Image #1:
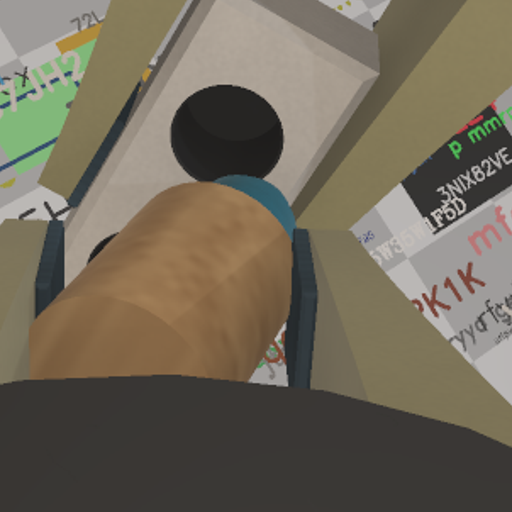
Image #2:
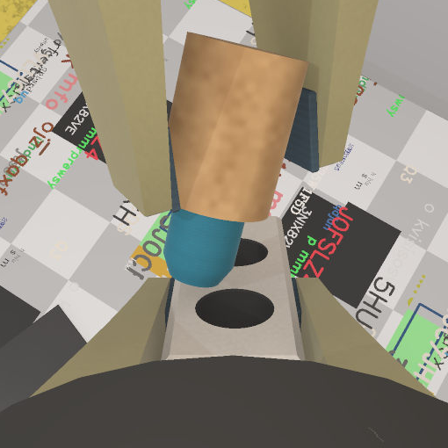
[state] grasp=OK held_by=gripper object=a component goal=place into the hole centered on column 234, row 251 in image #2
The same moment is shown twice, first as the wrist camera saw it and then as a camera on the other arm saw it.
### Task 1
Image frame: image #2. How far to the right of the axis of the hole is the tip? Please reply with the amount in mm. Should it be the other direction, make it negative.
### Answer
-7.9
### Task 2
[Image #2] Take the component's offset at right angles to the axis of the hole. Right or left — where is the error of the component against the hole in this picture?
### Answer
Left
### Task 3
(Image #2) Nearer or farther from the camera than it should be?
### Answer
nearer
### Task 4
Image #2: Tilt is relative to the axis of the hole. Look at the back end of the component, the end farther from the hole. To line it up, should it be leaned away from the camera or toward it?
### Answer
Toward it
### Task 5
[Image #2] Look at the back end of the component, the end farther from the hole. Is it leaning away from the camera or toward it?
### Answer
Away
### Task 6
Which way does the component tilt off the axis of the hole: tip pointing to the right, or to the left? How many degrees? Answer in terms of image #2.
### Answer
14° left
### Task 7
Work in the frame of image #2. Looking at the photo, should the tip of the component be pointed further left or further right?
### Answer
It should be pointed further right.
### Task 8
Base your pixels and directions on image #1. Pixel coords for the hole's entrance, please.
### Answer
(138, 277)
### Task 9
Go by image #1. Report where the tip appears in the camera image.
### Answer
(254, 212)
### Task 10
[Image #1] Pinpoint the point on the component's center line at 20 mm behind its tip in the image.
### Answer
(196, 287)
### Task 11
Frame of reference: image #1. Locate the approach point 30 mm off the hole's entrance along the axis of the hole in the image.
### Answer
(98, 412)
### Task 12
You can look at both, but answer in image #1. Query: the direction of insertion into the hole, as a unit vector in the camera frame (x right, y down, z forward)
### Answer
[0.12, -0.42, 0.90]
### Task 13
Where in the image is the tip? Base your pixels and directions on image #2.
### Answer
(194, 276)
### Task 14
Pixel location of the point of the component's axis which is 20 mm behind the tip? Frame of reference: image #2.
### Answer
(218, 172)
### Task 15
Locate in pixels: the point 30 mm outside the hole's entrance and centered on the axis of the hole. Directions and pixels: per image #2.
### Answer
(234, 109)
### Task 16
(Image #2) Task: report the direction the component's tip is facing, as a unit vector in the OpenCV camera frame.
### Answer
[-0.23, 0.93, 0.30]
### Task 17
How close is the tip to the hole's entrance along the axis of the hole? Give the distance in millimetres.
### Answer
3.4 mm
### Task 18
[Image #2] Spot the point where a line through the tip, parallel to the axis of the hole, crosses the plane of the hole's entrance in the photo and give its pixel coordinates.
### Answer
(194, 292)
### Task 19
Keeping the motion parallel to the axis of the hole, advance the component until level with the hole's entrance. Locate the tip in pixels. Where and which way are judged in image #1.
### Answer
(256, 200)
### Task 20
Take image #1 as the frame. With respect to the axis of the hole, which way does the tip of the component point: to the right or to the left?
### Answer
Right
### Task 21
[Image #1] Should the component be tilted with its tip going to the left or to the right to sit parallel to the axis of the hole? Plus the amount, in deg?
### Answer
15° left
